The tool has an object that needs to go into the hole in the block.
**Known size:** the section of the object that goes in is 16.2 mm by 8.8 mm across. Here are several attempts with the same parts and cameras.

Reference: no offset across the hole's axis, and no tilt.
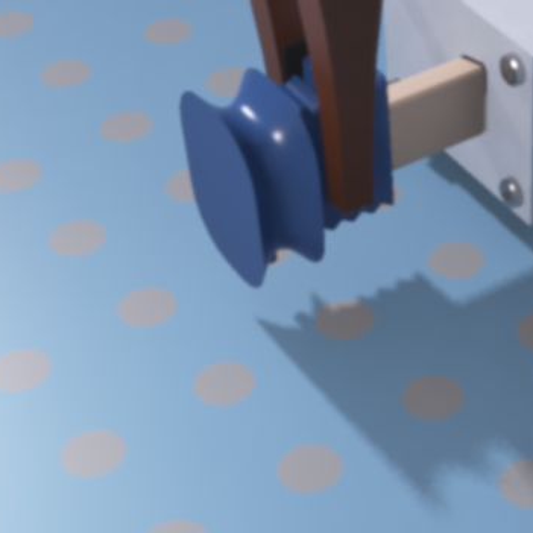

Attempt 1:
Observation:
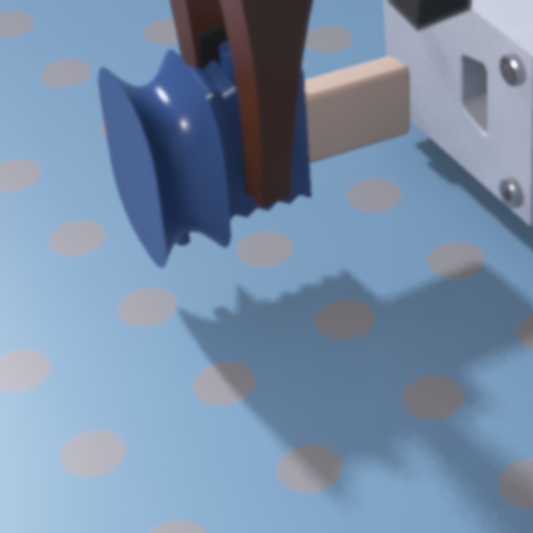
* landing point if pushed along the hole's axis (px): (450, 71)
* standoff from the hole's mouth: 12.2 mm

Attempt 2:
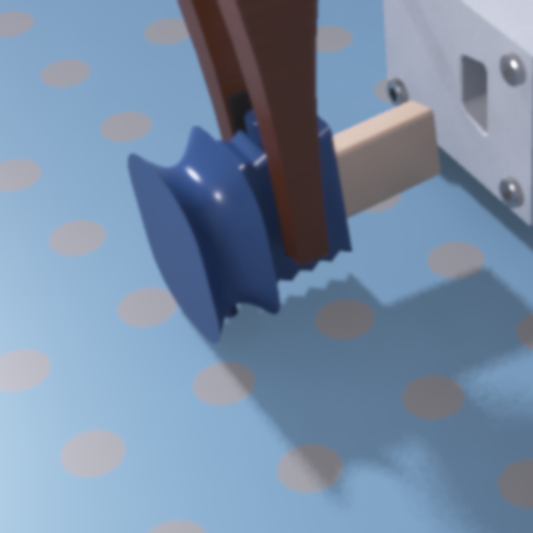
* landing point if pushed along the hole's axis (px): (474, 113)
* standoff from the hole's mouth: 11.9 mm

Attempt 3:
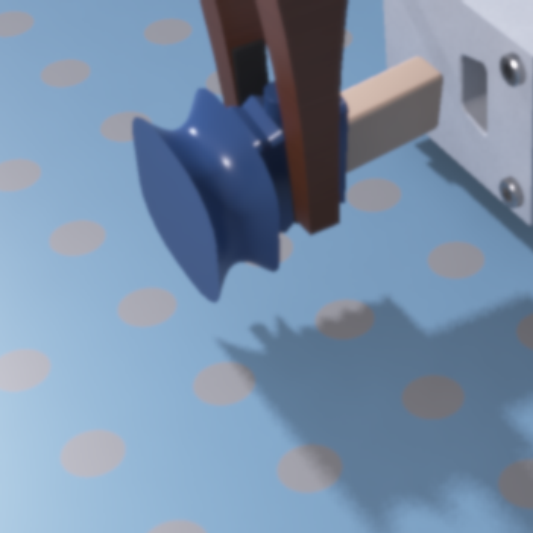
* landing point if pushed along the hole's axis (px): (472, 71)
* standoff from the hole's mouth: 10.4 mm

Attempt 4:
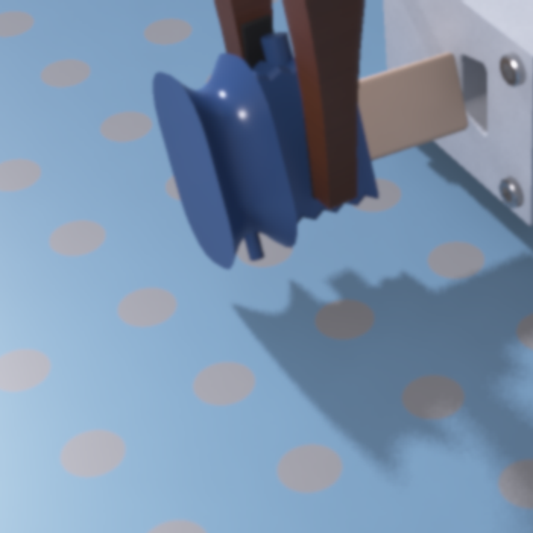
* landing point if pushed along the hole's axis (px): (460, 85)
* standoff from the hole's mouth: 2.0 mm

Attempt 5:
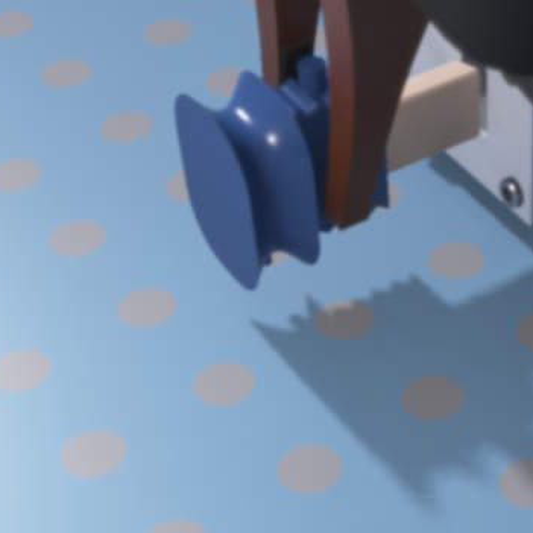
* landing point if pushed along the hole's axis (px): (473, 92)
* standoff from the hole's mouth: 1.3 mm
